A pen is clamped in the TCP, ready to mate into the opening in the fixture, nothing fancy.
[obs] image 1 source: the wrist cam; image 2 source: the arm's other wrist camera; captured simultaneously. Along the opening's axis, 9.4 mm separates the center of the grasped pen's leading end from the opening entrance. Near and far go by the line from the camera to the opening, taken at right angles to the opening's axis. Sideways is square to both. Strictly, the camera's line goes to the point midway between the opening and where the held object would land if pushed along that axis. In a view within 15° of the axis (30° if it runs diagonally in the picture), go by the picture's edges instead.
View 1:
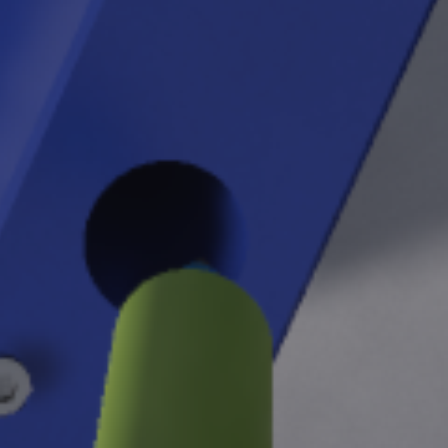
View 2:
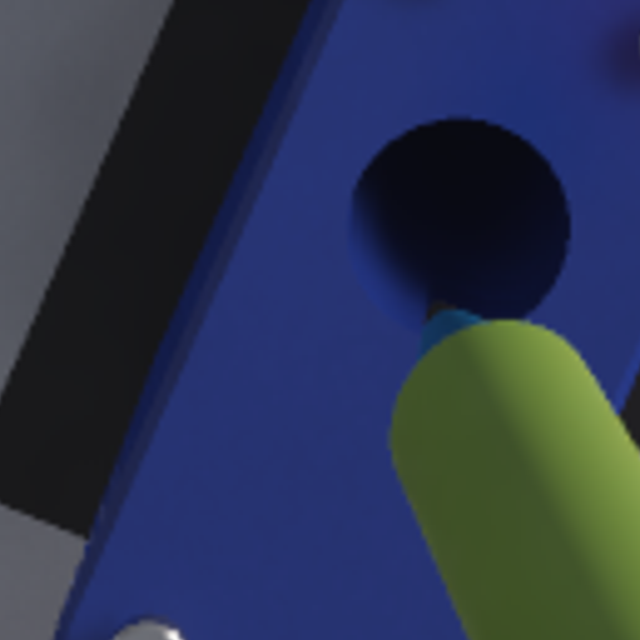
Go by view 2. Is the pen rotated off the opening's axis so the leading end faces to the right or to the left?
Left
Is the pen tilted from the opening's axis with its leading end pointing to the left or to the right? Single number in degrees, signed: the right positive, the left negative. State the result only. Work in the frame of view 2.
-13
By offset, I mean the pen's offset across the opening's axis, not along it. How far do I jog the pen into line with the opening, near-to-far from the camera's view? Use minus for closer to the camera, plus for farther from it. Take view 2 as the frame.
-1 mm
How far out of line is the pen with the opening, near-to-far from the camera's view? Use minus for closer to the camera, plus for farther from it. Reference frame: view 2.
+1 mm
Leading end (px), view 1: (200, 266)
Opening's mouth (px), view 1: (165, 242)
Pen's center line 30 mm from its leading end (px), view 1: (186, 425)
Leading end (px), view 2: (436, 312)
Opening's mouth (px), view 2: (458, 229)
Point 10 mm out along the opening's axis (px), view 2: (448, 291)
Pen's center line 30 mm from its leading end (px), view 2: (551, 535)
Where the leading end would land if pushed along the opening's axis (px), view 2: (446, 253)
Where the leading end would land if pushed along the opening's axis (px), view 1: (174, 224)
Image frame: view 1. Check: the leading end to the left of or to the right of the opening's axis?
Right
